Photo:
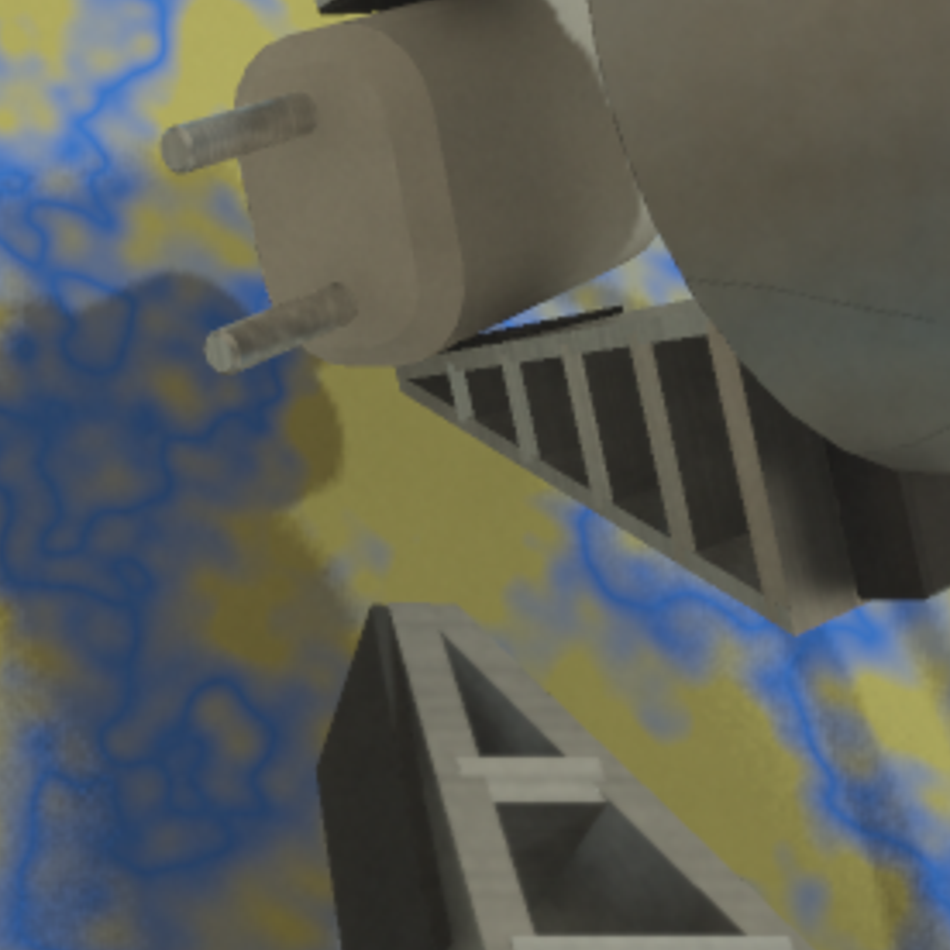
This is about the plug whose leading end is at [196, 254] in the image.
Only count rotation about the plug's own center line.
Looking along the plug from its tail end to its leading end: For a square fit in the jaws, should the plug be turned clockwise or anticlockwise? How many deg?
8° clockwise

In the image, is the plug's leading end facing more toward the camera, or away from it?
Toward

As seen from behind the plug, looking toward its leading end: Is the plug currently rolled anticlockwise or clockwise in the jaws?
Anticlockwise
